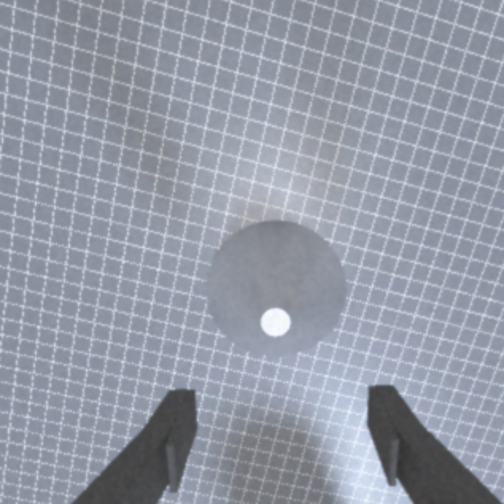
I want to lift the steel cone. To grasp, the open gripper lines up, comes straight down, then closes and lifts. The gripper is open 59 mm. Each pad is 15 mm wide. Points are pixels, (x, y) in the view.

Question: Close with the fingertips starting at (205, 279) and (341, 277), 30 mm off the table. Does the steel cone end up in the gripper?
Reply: No
